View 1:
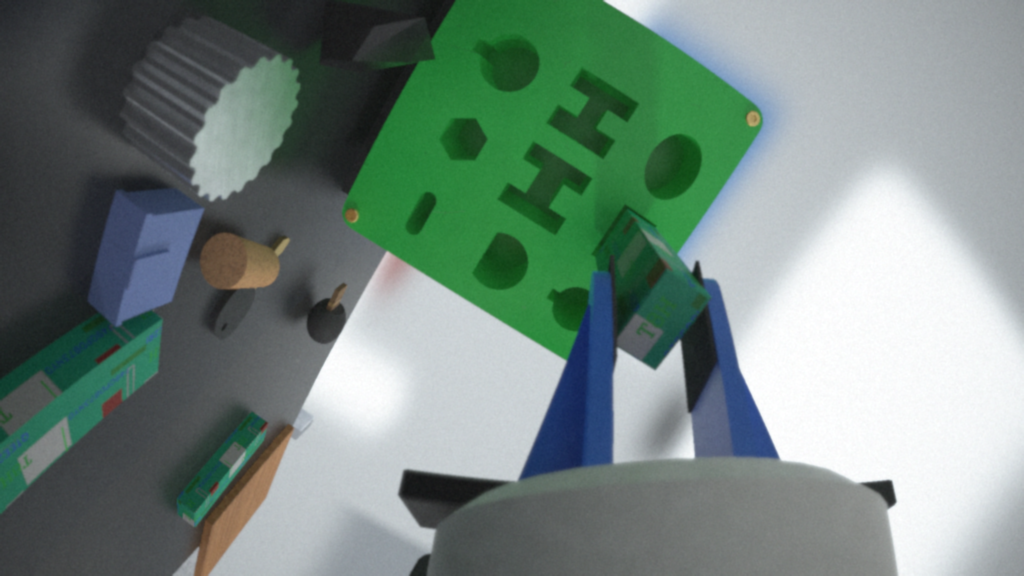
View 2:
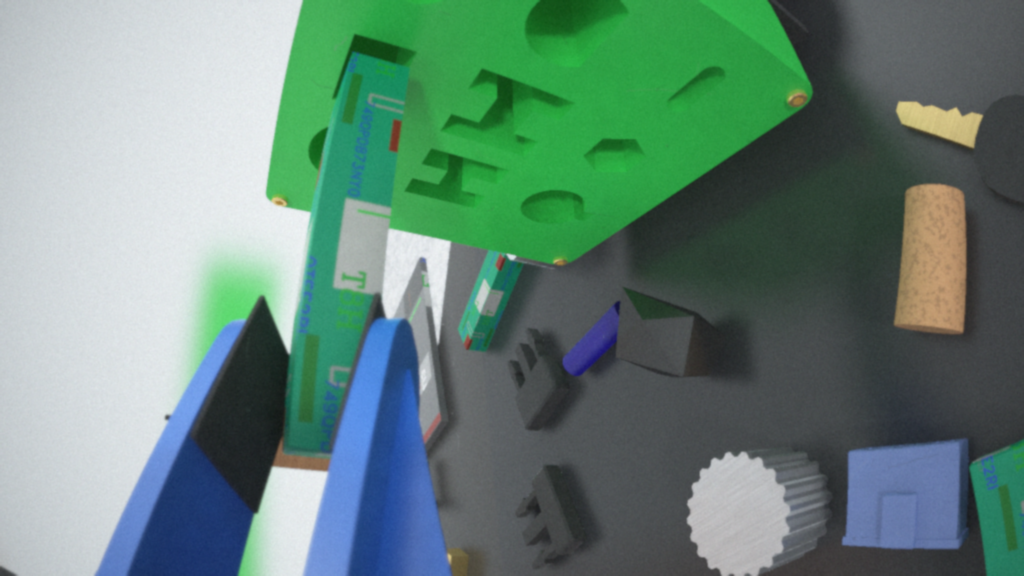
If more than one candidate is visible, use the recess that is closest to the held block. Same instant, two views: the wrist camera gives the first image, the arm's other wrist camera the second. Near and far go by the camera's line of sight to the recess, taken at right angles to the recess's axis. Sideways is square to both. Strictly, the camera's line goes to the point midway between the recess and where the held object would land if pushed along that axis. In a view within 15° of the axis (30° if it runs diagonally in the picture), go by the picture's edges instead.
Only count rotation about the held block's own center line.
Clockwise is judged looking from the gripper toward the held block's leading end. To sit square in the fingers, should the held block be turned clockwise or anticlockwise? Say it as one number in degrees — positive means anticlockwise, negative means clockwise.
30

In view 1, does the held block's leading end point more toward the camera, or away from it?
away

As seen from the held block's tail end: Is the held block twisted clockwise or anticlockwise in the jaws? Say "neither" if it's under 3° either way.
clockwise

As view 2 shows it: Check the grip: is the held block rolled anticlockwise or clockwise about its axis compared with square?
clockwise

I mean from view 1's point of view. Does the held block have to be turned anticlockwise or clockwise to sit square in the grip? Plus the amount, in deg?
anticlockwise, 30°
